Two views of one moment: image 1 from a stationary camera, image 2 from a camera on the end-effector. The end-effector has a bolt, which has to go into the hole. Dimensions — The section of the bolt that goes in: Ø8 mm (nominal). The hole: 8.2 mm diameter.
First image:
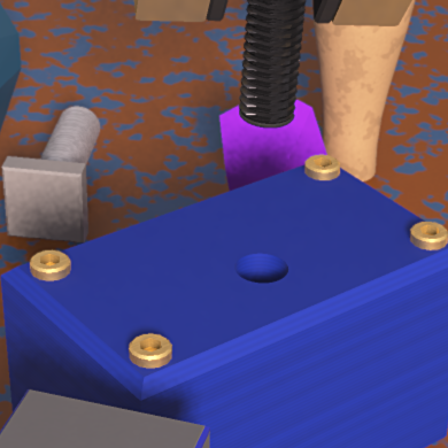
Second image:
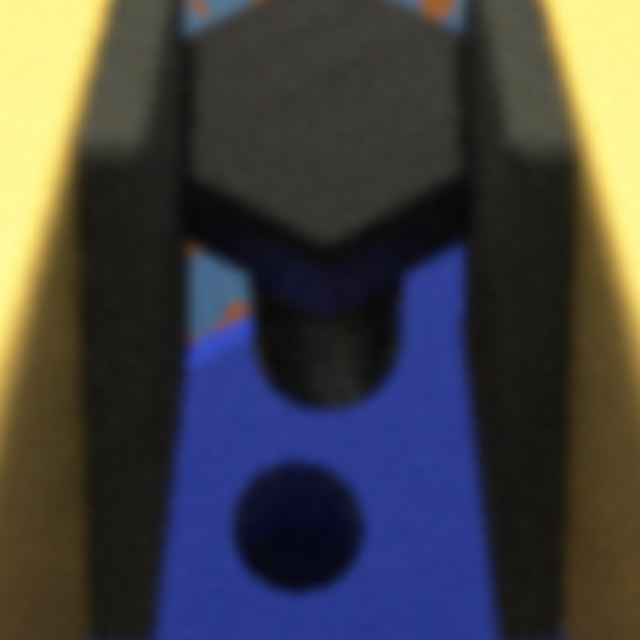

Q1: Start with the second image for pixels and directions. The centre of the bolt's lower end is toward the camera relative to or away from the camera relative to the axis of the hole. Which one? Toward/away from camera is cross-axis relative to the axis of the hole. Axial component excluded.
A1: Away
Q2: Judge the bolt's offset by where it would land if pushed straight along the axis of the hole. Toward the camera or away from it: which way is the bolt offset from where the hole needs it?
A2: Away
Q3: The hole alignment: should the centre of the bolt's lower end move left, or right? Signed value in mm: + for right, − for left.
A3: -0.6
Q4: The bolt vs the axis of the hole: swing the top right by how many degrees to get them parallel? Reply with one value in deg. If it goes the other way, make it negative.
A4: 2
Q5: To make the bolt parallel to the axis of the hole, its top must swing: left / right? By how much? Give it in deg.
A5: Right, 2 degrees
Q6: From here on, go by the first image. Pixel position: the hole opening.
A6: [261, 268]
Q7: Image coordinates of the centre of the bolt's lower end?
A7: [266, 116]
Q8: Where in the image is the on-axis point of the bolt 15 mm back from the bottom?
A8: [275, 12]
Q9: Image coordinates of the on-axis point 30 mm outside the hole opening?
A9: [270, 85]
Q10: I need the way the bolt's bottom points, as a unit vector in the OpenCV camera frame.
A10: [-0.09, 0.78, 0.62]
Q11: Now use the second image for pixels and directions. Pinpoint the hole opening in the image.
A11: [298, 526]
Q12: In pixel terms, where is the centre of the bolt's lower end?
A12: [326, 342]
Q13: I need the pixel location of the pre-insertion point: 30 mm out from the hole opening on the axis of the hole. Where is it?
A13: [314, 348]
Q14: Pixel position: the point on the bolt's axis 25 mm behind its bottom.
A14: [326, 130]
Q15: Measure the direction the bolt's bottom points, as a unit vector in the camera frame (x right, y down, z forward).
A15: [0.00, 0.53, 0.85]
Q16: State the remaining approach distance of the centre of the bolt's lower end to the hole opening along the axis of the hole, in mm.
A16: 26.3 mm
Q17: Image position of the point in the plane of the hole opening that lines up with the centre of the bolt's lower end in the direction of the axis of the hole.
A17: [310, 497]
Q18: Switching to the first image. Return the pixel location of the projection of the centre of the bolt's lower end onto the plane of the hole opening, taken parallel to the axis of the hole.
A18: [258, 274]
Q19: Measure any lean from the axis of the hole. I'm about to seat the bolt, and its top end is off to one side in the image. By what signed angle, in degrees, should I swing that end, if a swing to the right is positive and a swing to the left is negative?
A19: -2°
